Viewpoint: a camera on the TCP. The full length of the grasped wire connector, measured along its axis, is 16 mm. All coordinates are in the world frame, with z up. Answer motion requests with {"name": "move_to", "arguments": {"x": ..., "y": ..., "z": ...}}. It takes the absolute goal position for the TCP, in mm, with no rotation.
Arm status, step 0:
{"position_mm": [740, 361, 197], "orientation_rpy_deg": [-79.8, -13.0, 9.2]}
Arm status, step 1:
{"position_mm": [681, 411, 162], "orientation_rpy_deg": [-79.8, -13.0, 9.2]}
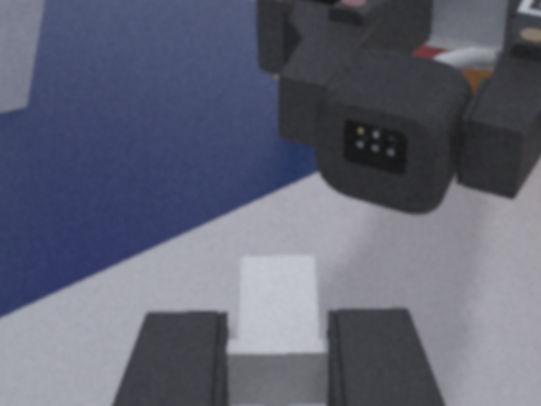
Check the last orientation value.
[-79.8, -13.0, 9.2]
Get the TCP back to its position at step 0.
{"name": "move_to", "arguments": {"x": 740, "y": 361, "z": 197}}
